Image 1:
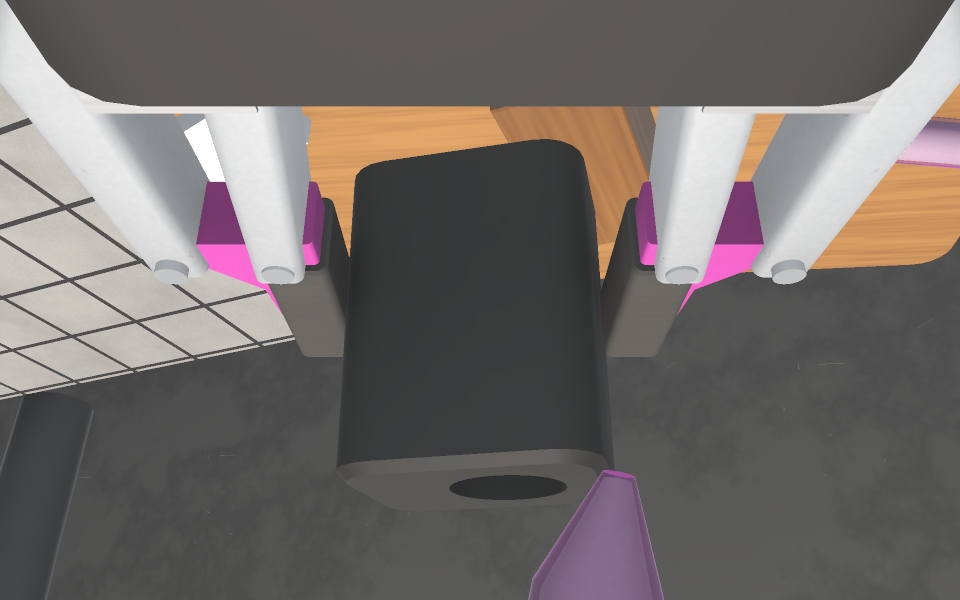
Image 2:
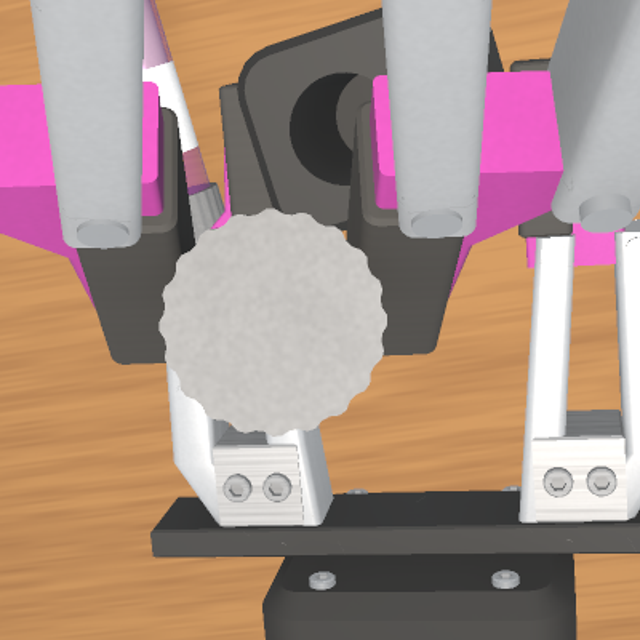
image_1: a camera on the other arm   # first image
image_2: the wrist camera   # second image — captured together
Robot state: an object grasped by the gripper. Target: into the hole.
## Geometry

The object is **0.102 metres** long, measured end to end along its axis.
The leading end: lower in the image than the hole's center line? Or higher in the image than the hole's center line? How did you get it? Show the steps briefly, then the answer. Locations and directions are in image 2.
Leading end at (272, 274), hole at (344, 129)
Gap along the axis ≈ 3.1 mm
Pushed straight in, it lands at (276, 271)
Its miss has a component of 143.5 px toward the bottom of the picture
Scale that way ≈ 5.94 px/mm
Offset = 143.5 / 5.94 = 24.2 mm
Final answer: Lower
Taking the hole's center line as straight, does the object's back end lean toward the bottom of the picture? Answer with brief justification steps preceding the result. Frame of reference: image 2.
Leading end at (272, 274)
50 mm back along its center line: (272, 291)
If it were straight, that would be at (189, 338)
The difference has a component of 47.3 px toward the top of the picture
At about 7.49 px/mm, that's 47.3 / 7.49 = 6.3 mm
Its back end leans asin(6.3 / 50) = 7° that way, so its leading end points toward the bottom of the picture
Final answer: No
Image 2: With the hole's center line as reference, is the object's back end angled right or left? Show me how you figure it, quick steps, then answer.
Leading end at (272, 274)
50 mm back along its center line: (272, 291)
If it were straight, that would be at (189, 338)
The difference has a component of 81.2 px right
At about 7.43 px/mm, that's 81.2 / 7.43 = 10.9 mm
Its back end leans asin(10.9 / 50) = 13° that way, so its leading end points left
Final answer: Right
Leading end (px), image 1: (619, 474)
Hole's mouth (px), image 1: (508, 488)
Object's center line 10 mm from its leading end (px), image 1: (605, 552)
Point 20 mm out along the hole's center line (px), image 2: (322, 137)
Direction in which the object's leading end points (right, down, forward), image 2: [-0.04, -0.07, 1.00]
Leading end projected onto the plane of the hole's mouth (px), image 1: (617, 450)
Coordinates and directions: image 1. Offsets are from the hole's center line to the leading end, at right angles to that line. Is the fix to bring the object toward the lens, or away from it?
Away from the lens, 21.7 mm.
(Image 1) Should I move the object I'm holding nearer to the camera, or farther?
I should move it farther.
